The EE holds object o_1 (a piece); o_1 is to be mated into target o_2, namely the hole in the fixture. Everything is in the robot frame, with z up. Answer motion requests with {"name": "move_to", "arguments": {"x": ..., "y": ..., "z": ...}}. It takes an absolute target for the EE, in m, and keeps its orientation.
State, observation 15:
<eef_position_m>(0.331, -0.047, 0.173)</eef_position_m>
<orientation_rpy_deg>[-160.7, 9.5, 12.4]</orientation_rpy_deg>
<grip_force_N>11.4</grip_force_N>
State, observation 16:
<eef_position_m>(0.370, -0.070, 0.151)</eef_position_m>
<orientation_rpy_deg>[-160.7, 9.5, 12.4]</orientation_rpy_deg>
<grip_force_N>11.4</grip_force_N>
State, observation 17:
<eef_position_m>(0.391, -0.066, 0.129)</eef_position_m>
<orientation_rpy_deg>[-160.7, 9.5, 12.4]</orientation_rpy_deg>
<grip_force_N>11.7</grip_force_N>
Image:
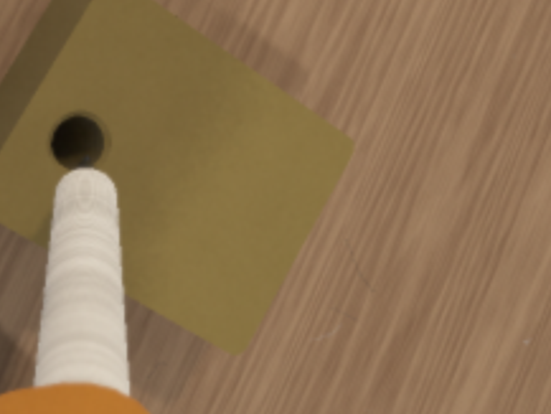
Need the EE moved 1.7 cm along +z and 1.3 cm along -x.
{"name": "move_to", "arguments": {"x": 0.378, "y": -0.066, "z": 0.146}}

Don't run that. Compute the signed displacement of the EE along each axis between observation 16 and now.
(0.021, 0.004, -0.022)
